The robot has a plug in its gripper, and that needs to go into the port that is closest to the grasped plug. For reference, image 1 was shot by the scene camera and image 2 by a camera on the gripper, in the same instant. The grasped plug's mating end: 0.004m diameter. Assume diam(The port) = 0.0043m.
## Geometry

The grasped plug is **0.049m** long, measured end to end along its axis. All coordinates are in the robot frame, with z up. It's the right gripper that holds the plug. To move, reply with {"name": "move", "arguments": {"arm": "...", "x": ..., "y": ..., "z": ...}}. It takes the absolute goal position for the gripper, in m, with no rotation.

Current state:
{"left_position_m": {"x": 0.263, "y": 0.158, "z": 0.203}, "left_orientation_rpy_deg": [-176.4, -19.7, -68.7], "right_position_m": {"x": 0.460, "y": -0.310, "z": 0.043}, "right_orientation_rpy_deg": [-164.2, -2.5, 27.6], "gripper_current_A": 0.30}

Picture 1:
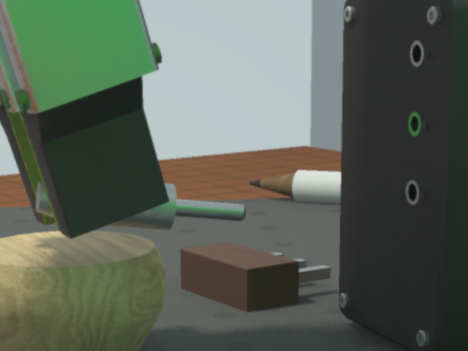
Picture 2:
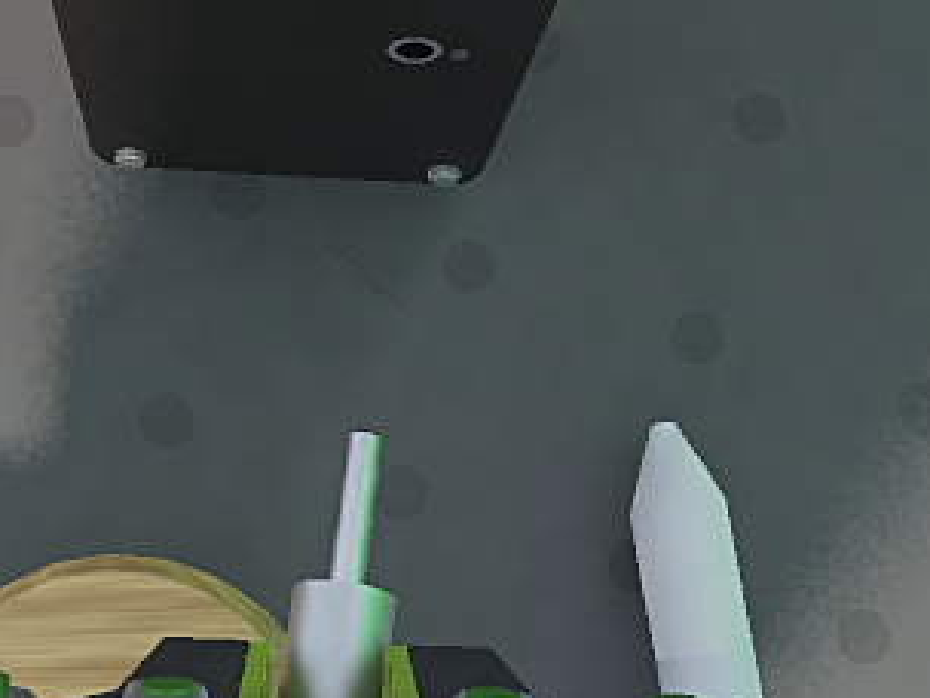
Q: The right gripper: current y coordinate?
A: -0.310

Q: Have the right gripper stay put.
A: {"name": "move", "arguments": {"arm": "right", "x": 0.460, "y": -0.310, "z": 0.043}}
